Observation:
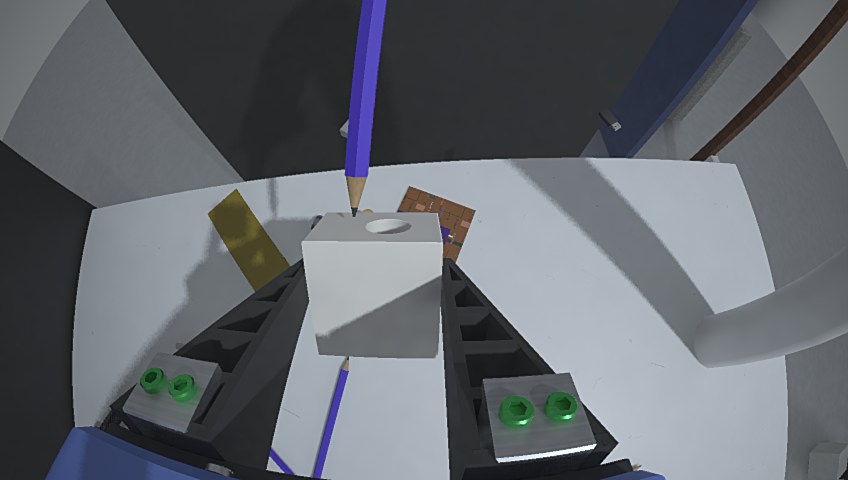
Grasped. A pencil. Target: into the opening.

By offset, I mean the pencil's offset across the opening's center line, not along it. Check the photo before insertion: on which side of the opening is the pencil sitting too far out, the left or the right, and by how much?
The left, 11 mm

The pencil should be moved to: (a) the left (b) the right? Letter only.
b

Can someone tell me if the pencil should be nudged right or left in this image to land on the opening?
It should be nudged right.

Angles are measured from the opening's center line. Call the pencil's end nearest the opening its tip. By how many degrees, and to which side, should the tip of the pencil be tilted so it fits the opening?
6° to the right
